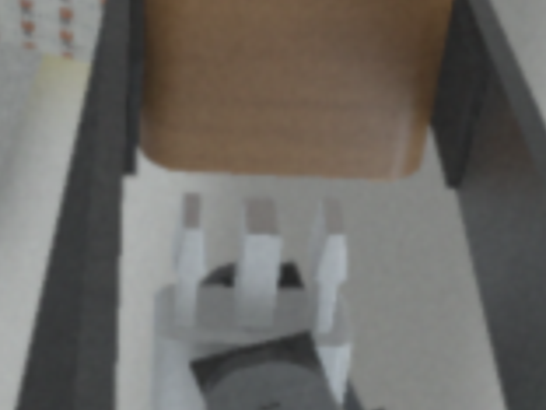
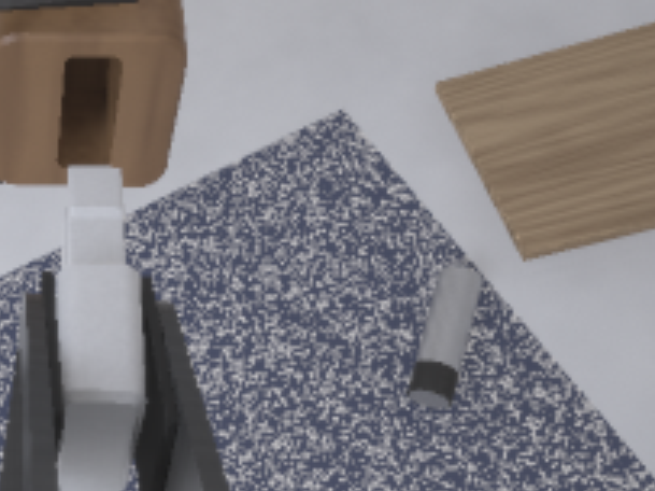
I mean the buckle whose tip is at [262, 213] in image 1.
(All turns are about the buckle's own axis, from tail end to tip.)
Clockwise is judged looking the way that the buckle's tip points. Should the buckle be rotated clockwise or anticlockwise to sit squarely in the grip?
clockwise
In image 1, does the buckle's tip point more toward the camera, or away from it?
toward
